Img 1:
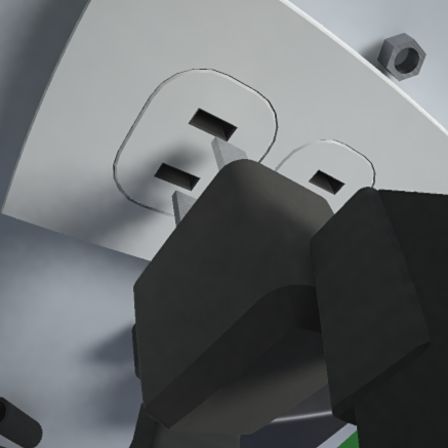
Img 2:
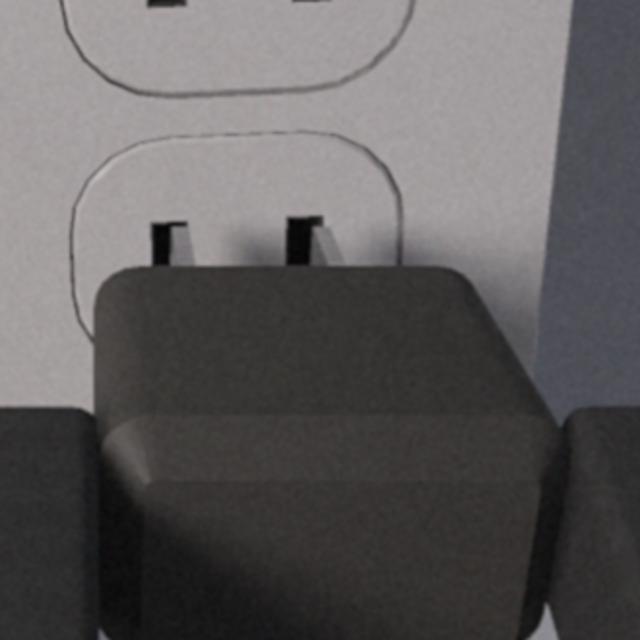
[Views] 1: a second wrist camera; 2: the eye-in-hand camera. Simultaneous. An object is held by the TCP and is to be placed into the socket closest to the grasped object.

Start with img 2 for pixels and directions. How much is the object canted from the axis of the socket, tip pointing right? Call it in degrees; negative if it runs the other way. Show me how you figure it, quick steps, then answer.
Tip at (248, 256)
30 mm back along its center line: (302, 451)
If it were straight, that would be at (311, 448)
The difference has a component of 9.4 px left
At about 14.54 px/mm, that's 9.4 / 14.54 = 0.6 mm
Its back end leans asin(0.6 / 30) = 1° that way, so its tip points right
Final answer: 1

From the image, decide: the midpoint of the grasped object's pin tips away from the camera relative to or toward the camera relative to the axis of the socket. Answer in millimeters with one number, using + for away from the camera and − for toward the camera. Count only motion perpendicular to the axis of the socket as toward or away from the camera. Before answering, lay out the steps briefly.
Img 2: tip at (248, 256), socket at (236, 258)
Img 1: tip at (207, 172), socket at (194, 152)
Let g be the gap along the axis, d the offset away from img 2's camera, and s the offset to the right in img 2
s ≈ 1.1 mm
In img 2 it looks 0.1 mm out along the axis: 0.46 g + 0.89 d - 0.01 s = 0.1
In img 1 it looks 4.1 mm out along the axis: 0.56 g - 0.35 d + 0.75 s = 4.1
Solving: g = 4.5 mm, d = -2.2 mm
Final answer: -2.2

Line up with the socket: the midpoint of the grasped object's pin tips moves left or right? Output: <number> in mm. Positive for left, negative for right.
1.1

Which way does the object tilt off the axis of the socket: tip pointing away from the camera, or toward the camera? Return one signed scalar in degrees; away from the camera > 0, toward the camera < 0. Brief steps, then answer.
If it were straight, the object would be seen about 27° from end-on
It's seen about 28° from end-on
Its back end leans 28 - 27 = 1° away from the camera, so its tip points toward the camera
Final answer: -1

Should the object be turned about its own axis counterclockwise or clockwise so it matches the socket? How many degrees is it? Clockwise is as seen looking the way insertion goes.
2° counterclockwise

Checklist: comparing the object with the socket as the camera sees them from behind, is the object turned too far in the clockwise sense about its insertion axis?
Yes
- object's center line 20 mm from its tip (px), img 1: (228, 253)
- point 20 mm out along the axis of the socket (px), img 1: (210, 227)
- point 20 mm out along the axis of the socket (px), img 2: (270, 369)
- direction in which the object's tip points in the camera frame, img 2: [0.00, -0.38, 0.93]
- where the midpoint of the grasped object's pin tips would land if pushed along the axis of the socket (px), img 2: (241, 236)
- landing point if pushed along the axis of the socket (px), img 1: (203, 158)

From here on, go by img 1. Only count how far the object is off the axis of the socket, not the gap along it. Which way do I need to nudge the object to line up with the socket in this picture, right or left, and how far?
Left, 1.4 mm
